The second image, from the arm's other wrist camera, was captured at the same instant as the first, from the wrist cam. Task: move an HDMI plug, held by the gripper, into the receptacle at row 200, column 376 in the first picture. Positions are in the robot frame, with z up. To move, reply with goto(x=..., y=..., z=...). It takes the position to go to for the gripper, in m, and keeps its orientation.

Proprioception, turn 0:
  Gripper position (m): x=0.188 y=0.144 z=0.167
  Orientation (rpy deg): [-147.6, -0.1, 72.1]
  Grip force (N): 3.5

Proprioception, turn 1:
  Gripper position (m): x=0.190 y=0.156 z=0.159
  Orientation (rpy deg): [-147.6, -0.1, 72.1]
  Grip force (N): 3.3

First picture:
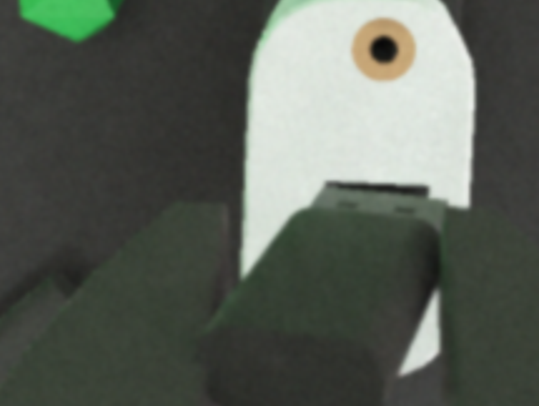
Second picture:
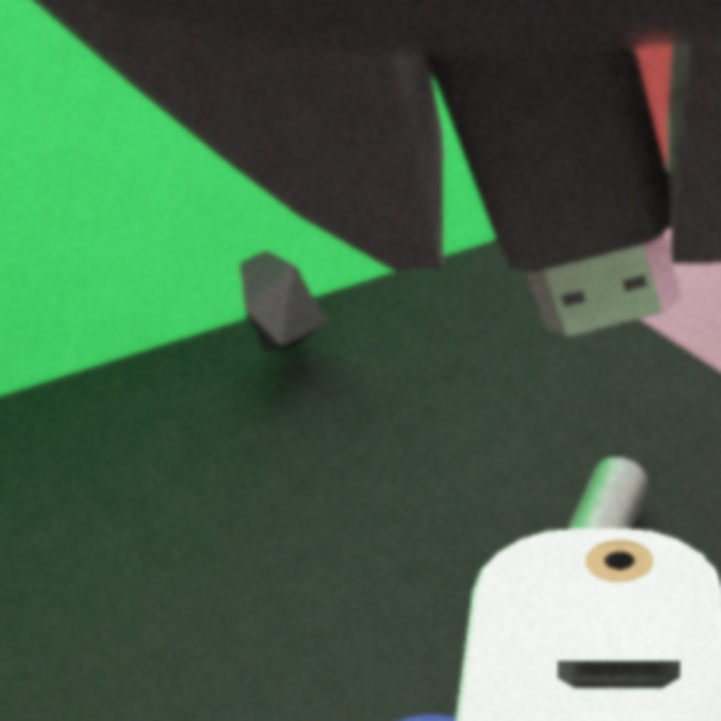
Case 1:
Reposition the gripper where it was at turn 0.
goto(x=0.188, y=0.144, z=0.167)

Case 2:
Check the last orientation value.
[-147.6, -0.1, 72.1]

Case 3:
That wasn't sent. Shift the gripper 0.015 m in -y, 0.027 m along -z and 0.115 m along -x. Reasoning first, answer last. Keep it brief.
Now at x=0.190 y=0.156 z=0.159
Move by x=-0.115 y=-0.015 z=-0.027
x: 0.190 - 0.115 = 0.075
y: 0.156 - 0.015 = 0.141
z: 0.159 - 0.027 = 0.132
Answer: goto(x=0.075, y=0.141, z=0.132)
